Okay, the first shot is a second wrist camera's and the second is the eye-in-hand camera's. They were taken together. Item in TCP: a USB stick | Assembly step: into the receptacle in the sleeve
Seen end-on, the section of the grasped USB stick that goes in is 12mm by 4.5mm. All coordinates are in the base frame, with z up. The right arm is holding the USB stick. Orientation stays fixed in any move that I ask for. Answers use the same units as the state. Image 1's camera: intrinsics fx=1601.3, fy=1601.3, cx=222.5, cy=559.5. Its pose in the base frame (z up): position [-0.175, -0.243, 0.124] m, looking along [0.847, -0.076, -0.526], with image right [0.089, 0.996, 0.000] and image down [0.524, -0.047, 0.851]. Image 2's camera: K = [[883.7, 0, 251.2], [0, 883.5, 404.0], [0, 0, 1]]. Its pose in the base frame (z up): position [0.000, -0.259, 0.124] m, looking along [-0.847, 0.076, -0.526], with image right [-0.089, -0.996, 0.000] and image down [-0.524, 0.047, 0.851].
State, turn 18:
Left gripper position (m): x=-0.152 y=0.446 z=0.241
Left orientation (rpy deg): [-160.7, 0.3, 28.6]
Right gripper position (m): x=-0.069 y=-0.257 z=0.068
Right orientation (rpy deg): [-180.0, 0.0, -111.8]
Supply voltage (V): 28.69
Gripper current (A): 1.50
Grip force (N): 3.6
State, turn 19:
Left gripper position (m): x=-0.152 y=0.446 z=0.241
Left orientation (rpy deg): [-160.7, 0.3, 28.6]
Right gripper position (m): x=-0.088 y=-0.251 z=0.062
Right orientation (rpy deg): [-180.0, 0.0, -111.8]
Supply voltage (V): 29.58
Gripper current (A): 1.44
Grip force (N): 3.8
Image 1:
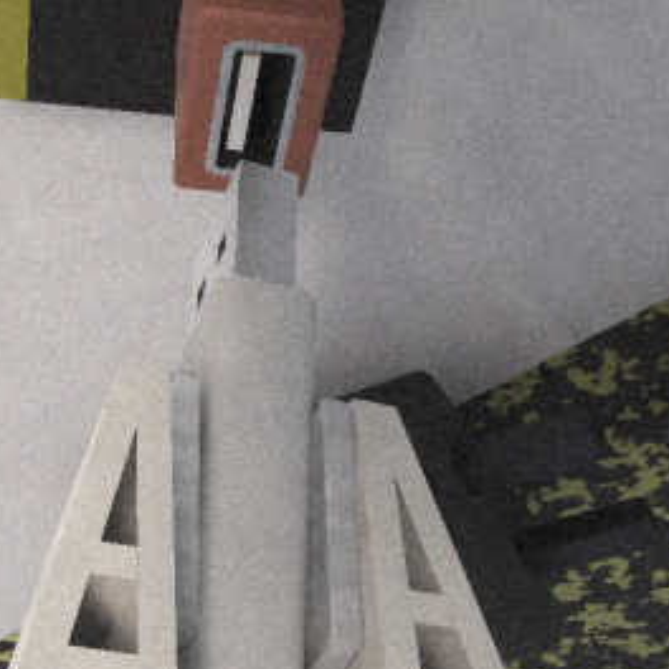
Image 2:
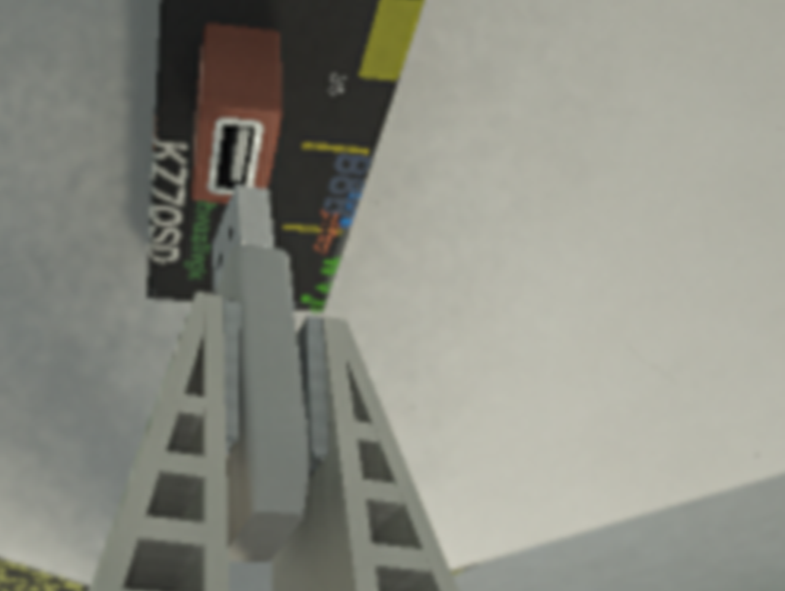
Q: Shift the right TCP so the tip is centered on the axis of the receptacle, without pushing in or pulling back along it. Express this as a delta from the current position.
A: x=0.000 y=0.001 z=0.000
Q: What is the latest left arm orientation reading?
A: [-160.7, 0.3, 28.6]
